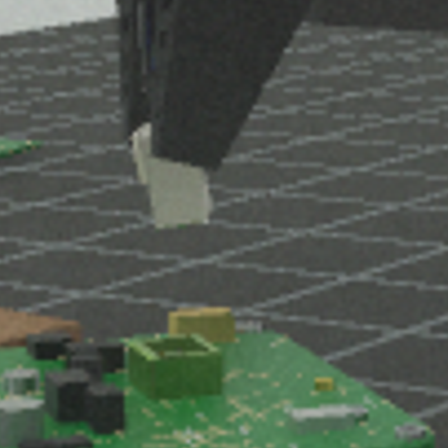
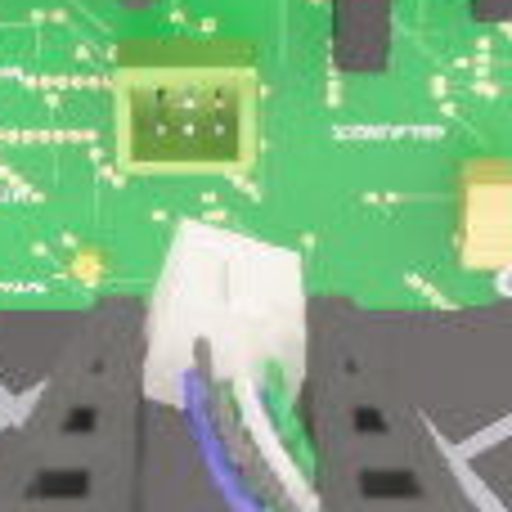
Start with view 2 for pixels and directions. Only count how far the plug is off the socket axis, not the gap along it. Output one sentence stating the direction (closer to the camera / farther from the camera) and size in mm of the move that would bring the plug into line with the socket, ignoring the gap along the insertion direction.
Move it 4 mm closer to the camera.
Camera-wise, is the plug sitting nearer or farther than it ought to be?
farther
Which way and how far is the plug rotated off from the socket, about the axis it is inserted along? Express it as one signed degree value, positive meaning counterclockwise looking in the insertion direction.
-19.3°
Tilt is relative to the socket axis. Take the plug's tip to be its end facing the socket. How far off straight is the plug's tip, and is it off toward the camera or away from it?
8.8°, away from the camera
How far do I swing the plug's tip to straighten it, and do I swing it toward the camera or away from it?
8.8°, toward the camera
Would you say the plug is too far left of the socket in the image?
No
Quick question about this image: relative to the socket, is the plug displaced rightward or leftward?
It's displaced rightward.
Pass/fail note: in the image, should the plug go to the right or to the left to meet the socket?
To the left
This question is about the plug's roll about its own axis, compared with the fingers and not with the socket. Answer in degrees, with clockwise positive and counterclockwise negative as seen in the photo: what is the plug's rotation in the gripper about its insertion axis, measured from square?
+19.2°
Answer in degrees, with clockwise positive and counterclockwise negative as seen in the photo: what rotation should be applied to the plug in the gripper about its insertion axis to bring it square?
-19.2°
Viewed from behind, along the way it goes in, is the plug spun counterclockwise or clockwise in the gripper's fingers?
clockwise
